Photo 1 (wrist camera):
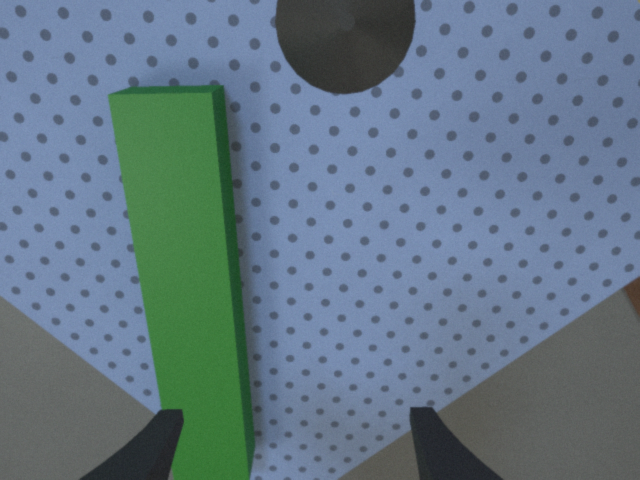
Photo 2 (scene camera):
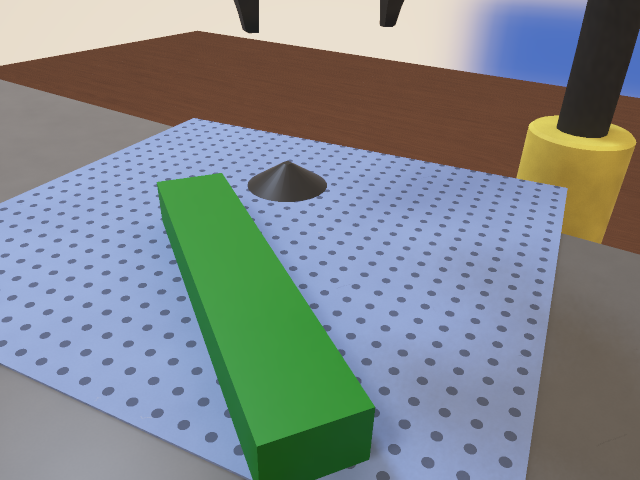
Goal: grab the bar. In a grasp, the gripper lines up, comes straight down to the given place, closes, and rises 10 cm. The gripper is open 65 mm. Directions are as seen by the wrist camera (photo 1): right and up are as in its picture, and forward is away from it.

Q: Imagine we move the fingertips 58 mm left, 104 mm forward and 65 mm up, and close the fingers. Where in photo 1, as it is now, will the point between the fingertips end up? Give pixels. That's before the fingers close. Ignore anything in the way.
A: [186, 209]

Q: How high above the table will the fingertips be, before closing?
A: 9 mm

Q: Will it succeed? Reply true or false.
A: true

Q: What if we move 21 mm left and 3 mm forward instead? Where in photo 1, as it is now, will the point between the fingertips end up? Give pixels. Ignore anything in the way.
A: [225, 410]

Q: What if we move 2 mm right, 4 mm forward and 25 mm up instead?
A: [304, 324]
